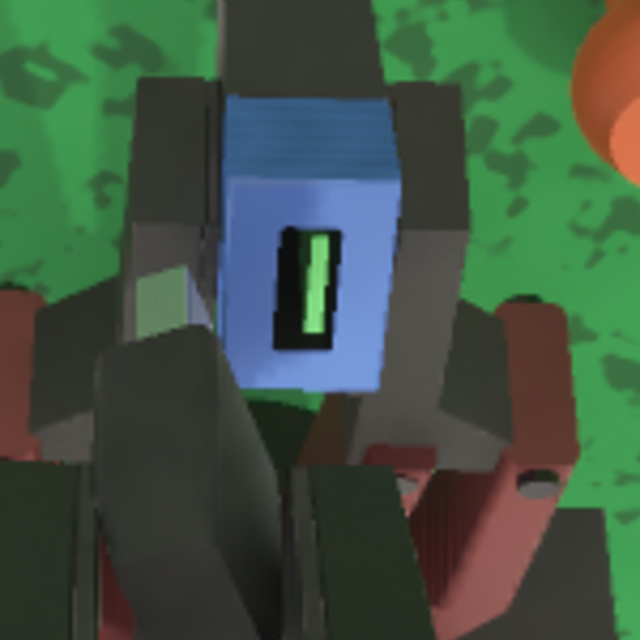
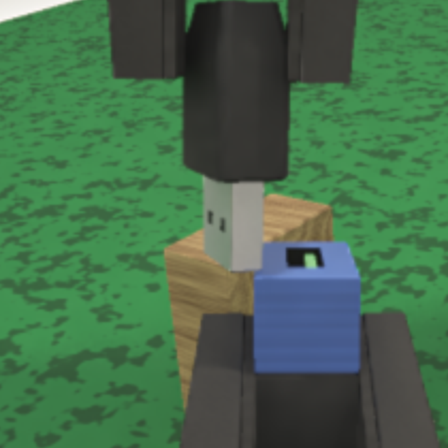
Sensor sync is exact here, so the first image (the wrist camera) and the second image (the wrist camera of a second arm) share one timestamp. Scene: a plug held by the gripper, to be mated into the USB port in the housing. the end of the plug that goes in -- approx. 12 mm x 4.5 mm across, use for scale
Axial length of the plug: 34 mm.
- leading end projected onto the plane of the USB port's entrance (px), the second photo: (232, 263)
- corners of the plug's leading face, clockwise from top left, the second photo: (203, 253), (233, 251), (263, 270), (230, 273)
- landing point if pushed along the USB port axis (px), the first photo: (184, 325)
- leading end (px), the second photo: (232, 262)
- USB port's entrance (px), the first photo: (306, 291)
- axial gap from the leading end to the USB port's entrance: 0.2 mm
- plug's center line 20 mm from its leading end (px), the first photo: (190, 486)

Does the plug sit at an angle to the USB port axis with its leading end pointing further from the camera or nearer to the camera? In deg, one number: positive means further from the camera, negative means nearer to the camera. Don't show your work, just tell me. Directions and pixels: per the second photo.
0
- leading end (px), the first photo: (184, 326)
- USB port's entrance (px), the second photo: (304, 257)

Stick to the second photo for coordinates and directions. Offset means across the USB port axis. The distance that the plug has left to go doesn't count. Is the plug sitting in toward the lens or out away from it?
in

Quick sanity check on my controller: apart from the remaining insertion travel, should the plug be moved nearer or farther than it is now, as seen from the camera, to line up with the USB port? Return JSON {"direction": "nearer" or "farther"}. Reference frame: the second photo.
{"direction": "farther"}

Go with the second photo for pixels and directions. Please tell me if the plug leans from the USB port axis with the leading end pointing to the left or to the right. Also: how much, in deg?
1 degree left

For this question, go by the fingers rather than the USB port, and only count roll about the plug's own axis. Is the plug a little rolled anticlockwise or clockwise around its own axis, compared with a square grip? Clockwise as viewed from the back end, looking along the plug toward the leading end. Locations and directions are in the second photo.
anticlockwise

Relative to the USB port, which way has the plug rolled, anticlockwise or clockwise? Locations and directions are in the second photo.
anticlockwise
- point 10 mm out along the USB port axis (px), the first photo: (312, 366)
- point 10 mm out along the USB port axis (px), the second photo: (304, 185)
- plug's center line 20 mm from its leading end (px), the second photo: (233, 112)
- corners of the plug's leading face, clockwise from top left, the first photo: (134, 278), (186, 262), (233, 372), (183, 387)
